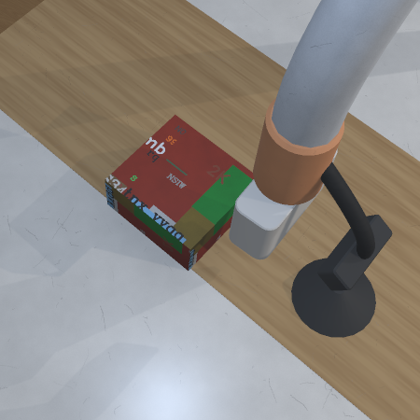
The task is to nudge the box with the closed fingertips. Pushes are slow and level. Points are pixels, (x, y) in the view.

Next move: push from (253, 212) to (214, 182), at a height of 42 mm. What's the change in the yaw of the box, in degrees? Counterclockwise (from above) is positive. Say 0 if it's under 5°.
12
